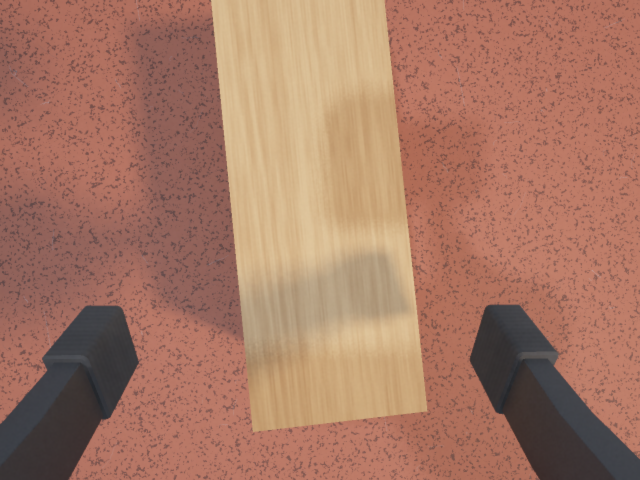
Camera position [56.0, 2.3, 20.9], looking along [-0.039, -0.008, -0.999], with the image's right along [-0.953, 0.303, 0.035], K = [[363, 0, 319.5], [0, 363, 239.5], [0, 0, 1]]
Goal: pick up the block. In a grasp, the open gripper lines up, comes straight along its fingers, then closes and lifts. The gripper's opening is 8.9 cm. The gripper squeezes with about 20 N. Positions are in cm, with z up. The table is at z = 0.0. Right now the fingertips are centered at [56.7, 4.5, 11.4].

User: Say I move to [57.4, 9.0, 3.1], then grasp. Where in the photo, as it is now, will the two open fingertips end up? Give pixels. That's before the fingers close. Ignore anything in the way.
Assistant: [228, 389] and [412, 387]

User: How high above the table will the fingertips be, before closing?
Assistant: 3.1 cm

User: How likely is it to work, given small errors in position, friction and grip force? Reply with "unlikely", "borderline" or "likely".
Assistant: unlikely
